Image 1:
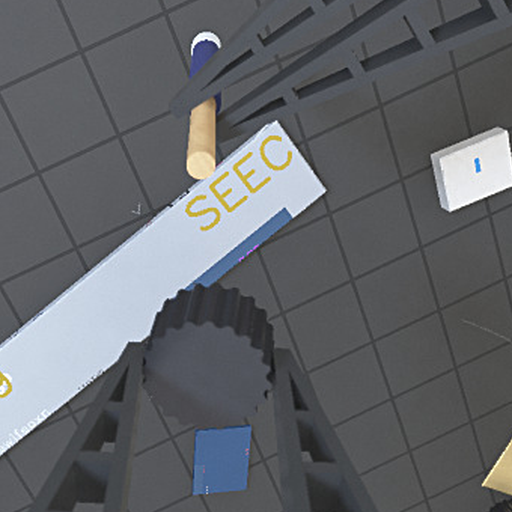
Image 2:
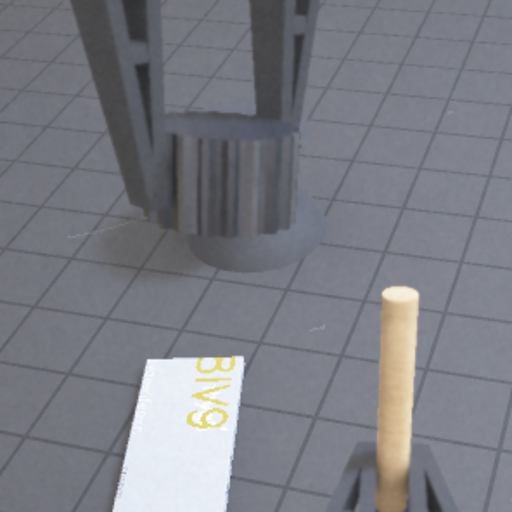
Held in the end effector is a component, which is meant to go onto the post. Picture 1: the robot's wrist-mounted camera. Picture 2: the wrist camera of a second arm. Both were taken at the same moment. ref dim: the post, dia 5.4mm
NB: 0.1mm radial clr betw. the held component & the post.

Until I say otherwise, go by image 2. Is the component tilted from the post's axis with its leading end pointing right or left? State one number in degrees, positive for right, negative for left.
-4
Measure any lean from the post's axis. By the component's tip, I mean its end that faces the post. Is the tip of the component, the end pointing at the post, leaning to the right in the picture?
No
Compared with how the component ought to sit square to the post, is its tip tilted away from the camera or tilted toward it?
Toward it
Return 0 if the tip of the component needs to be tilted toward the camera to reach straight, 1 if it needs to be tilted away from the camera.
1
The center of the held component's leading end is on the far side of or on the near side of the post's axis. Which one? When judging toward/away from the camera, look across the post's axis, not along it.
Far side
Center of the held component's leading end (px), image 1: (213, 336)
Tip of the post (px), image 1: (201, 165)
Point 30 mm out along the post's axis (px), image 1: (197, 234)
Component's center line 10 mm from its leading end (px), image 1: (207, 364)
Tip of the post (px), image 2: (400, 294)
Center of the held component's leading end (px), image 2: (220, 216)
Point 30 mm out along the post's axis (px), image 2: (410, 86)
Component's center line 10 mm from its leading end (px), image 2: (221, 154)
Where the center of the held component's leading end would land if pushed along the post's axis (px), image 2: (222, 245)
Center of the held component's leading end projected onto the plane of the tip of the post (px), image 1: (213, 323)
